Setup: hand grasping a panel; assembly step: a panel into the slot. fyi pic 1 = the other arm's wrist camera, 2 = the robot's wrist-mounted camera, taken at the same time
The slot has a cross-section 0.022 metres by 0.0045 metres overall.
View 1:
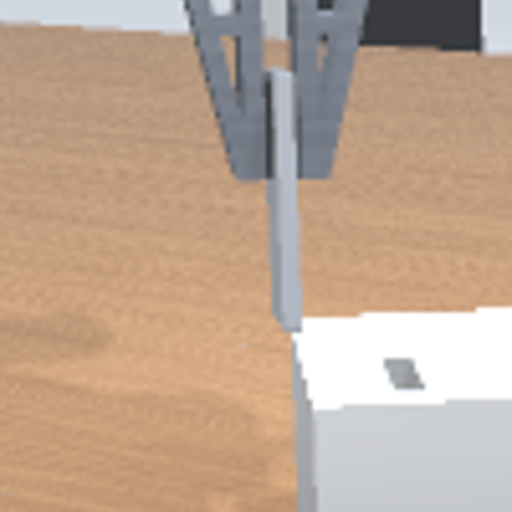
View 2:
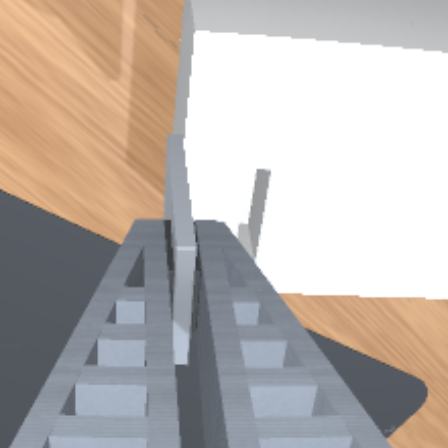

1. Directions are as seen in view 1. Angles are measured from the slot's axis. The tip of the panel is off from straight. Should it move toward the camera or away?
away

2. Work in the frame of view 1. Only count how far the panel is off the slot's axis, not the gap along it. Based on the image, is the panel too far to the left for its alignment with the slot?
Yes

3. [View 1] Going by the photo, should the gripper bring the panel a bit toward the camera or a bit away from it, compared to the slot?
A bit toward the camera, 9.0 mm.

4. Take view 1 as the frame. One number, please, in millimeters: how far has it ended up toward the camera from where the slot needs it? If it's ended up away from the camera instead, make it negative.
-9.0 mm

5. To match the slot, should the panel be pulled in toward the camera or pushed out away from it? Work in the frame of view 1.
Pulled in
